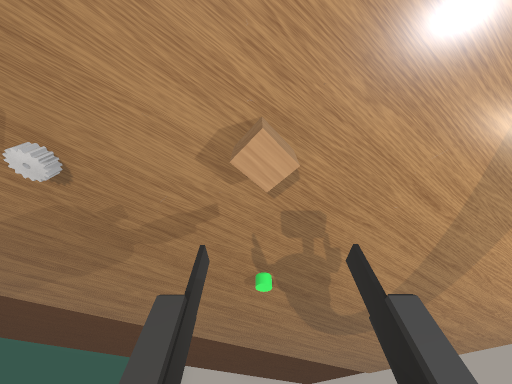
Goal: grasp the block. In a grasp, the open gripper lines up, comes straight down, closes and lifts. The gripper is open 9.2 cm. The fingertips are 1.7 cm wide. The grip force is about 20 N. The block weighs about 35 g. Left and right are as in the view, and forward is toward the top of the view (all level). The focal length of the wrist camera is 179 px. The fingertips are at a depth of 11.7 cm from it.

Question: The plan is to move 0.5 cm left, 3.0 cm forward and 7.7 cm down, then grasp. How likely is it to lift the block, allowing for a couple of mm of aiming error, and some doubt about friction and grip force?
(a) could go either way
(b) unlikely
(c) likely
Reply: c

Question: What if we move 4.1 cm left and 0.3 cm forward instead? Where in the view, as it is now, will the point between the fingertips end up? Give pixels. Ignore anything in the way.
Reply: (214, 248)

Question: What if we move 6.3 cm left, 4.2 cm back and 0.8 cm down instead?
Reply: (197, 274)

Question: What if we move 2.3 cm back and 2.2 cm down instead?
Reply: (273, 246)

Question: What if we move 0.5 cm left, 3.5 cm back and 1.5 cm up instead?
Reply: (268, 302)

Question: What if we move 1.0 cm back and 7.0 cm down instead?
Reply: (270, 198)

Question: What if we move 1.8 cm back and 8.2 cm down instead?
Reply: (269, 198)

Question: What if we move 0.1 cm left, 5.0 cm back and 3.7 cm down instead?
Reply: (269, 251)

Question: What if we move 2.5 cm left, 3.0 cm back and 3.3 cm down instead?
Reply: (244, 242)
